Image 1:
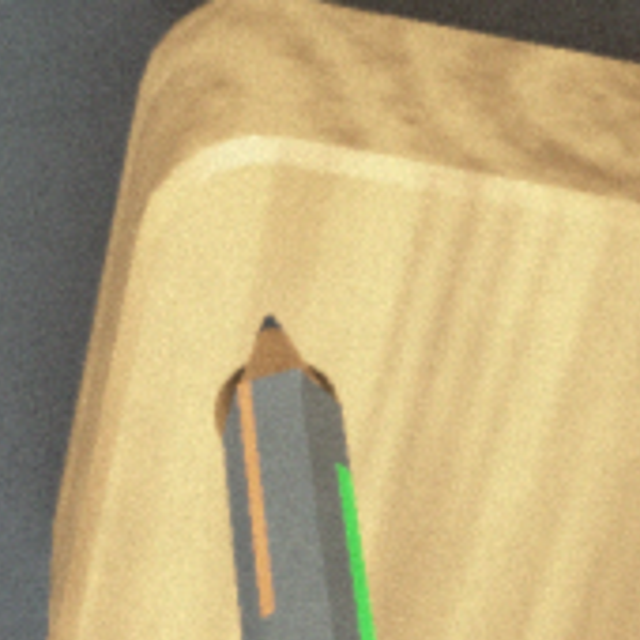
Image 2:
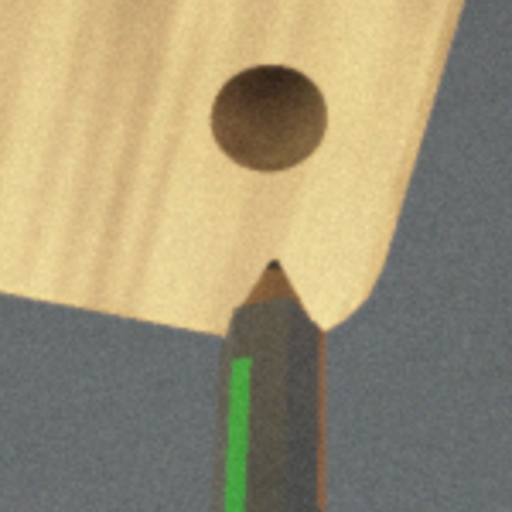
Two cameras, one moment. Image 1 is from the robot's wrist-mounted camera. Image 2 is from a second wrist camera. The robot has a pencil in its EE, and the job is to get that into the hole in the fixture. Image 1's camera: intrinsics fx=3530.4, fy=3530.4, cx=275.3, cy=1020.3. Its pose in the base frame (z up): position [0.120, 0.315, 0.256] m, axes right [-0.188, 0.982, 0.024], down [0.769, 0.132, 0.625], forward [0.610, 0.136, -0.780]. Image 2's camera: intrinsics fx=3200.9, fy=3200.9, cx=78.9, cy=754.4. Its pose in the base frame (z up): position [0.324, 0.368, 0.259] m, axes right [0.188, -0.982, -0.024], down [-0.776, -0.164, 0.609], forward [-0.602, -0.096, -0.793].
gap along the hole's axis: 4.3 mm
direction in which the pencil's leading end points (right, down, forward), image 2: [0.06, -0.58, 0.82]
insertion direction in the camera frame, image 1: [-0.02, -0.63, 0.78]
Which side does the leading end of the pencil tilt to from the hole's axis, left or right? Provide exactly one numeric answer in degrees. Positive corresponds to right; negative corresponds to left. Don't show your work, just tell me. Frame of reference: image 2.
2
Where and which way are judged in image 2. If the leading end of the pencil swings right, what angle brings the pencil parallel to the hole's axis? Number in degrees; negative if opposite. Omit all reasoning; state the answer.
-2
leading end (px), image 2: [274, 263]
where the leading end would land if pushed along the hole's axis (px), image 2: [272, 234]
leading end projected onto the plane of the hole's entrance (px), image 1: [267, 287]
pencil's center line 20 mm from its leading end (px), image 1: [290, 497]
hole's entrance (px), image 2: [269, 118]
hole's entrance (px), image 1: [277, 414]
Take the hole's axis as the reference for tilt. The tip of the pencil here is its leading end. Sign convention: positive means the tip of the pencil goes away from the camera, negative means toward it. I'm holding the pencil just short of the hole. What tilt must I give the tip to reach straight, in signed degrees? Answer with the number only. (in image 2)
-2
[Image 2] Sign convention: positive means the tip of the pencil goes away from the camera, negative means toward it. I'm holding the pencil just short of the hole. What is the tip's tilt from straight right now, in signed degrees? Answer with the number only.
2
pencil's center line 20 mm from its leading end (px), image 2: [270, 403]
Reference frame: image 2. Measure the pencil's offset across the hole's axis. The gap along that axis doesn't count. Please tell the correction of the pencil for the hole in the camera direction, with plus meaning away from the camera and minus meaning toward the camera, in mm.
-8.9 mm
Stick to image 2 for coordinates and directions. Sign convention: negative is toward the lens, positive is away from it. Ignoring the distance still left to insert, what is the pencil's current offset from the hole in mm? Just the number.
8.9
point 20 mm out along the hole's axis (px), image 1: [285, 580]
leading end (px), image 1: [269, 319]
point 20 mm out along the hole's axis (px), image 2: [276, 260]
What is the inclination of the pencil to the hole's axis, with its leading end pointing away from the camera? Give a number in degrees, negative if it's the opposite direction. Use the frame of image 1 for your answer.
-2
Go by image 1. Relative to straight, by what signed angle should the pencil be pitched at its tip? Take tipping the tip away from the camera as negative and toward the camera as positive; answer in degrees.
-2°
